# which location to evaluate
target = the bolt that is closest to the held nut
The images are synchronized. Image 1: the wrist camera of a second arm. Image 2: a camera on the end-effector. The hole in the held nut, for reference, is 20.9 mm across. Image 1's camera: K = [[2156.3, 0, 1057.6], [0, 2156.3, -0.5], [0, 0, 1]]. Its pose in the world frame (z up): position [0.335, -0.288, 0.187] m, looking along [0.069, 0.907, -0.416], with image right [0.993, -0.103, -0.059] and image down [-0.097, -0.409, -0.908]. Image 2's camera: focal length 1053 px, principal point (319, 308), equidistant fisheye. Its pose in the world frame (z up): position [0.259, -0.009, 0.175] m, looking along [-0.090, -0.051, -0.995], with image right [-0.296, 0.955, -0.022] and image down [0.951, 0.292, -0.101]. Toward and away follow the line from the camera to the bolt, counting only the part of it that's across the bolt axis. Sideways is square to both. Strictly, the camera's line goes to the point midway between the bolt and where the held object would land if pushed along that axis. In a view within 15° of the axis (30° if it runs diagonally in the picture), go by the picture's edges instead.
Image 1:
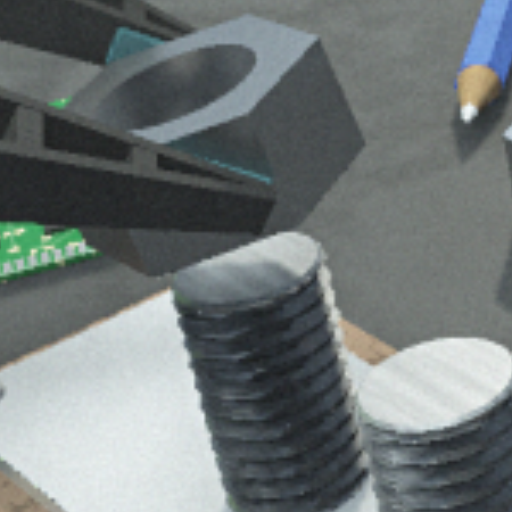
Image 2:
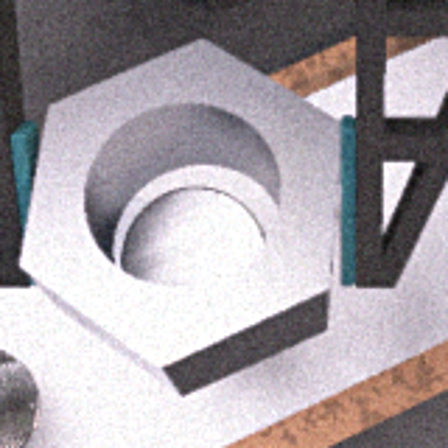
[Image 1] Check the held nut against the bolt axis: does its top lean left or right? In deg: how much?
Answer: left, 10°
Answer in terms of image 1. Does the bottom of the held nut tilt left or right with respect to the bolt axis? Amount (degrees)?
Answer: right, 10°
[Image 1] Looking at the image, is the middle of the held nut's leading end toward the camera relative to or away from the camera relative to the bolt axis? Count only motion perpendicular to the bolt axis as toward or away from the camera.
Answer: away
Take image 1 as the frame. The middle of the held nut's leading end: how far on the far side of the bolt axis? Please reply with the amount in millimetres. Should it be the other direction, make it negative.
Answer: +2
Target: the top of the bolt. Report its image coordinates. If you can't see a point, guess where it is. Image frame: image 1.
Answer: (246, 265)
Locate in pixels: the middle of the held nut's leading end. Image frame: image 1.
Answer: (229, 195)
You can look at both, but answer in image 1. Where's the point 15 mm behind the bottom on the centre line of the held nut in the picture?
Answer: (182, 99)
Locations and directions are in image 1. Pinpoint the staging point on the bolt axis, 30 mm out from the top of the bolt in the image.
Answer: (195, 62)
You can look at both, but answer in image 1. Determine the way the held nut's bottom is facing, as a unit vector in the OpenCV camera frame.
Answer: [0.22, 0.86, 0.45]
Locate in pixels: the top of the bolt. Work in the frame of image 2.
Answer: (193, 258)
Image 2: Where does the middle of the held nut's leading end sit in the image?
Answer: (199, 245)
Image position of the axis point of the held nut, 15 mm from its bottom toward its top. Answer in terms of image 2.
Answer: (183, 199)
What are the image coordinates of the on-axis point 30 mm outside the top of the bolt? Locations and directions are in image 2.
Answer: (151, 214)
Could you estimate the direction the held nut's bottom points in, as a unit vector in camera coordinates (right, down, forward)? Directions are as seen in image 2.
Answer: [0.00, 0.27, 0.96]
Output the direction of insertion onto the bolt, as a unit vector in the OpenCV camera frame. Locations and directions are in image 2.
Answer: [0.02, 0.10, 0.99]
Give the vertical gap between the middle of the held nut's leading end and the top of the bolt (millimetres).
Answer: 10 mm
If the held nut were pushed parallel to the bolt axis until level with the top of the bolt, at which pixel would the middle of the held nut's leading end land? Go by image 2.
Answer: (209, 257)
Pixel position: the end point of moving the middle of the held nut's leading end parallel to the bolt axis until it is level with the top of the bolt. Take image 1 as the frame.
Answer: (244, 258)
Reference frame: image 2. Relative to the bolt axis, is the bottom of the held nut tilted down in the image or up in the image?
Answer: down
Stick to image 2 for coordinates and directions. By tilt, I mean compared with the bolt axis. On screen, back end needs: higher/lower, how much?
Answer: Lower, 10°
